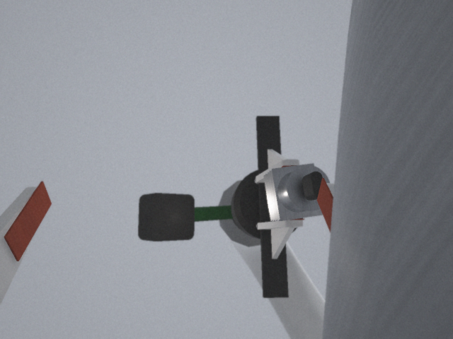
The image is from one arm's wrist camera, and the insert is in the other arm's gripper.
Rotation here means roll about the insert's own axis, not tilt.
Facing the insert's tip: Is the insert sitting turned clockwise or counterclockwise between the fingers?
Counterclockwise
